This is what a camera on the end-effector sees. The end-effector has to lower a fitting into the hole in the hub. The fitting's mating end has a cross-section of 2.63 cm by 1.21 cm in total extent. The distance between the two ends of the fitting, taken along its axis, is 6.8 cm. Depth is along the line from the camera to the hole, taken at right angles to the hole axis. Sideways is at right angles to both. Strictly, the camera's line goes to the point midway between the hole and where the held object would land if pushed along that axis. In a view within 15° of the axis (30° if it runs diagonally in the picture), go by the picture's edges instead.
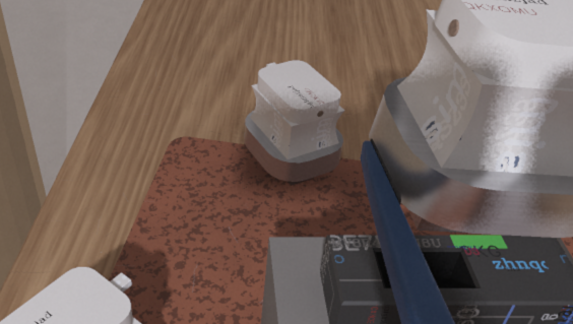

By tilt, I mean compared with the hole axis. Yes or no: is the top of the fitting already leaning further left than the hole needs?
no

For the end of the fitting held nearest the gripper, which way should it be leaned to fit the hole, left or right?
left

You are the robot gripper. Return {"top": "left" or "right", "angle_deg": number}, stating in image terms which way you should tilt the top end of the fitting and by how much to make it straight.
{"top": "left", "angle_deg": 6}

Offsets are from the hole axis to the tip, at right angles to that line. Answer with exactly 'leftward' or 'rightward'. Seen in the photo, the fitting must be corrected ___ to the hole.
leftward

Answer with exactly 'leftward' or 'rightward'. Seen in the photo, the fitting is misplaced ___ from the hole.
rightward

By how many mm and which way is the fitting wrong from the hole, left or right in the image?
2.1 mm right

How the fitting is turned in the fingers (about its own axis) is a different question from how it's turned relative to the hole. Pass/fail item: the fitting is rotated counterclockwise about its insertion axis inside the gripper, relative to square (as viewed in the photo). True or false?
True

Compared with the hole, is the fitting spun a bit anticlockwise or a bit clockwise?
anticlockwise

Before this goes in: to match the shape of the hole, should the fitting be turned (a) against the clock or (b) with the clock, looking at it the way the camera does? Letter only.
b

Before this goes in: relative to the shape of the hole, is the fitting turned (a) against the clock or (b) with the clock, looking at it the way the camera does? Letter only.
a

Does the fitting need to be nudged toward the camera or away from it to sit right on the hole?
Away from it

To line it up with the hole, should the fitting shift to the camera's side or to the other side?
the other side

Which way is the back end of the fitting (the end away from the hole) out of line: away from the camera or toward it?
Away from the camera

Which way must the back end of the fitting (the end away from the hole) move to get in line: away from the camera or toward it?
Toward it
